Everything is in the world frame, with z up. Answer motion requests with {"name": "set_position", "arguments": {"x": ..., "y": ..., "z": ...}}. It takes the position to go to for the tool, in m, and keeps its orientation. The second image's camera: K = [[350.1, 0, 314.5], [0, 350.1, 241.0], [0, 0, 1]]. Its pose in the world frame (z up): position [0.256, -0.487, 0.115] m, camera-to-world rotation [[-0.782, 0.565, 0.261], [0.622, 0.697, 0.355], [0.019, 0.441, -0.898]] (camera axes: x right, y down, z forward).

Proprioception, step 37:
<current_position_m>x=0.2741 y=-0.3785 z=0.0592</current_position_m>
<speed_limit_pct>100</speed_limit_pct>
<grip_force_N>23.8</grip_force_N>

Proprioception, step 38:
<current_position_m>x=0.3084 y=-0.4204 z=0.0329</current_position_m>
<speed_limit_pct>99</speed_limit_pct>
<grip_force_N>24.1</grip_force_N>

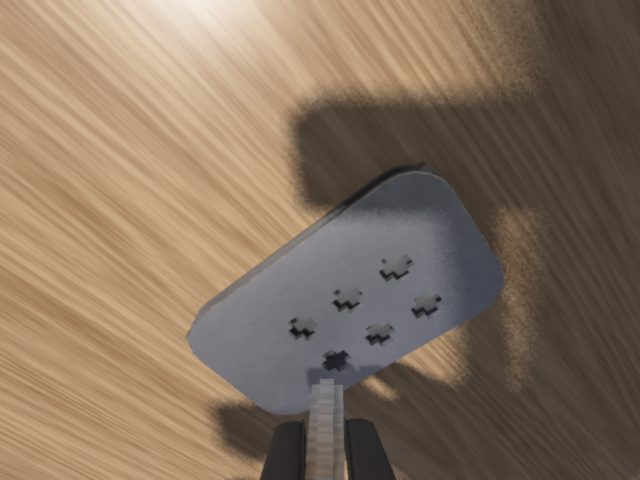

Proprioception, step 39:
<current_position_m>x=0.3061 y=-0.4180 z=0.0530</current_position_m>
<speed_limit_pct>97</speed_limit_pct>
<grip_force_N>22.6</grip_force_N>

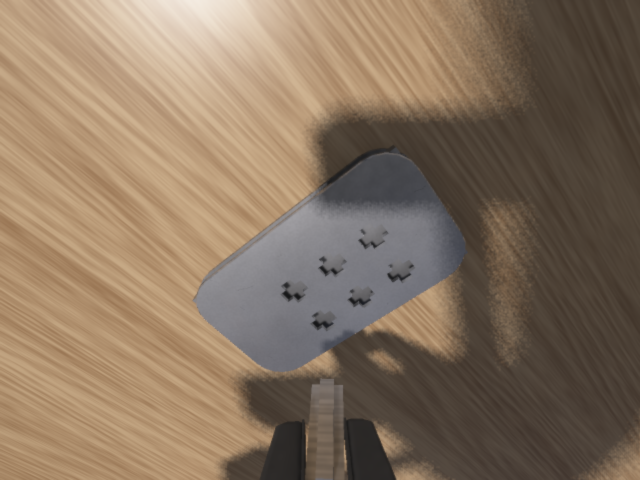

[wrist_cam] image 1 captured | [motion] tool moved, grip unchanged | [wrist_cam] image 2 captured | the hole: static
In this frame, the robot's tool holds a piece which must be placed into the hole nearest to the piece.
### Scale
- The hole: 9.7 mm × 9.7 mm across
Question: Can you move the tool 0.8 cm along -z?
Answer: {"name": "set_position", "arguments": {"x": 0.3061, "y": -0.4180, "z": 0.0450}}
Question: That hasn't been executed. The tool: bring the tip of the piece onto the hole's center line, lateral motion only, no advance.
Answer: {"name": "set_position", "arguments": {"x": 0.3061, "y": -0.4178, "z": 0.0530}}
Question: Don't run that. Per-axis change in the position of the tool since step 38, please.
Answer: x=-0.0023 y=0.0024 z=0.0201
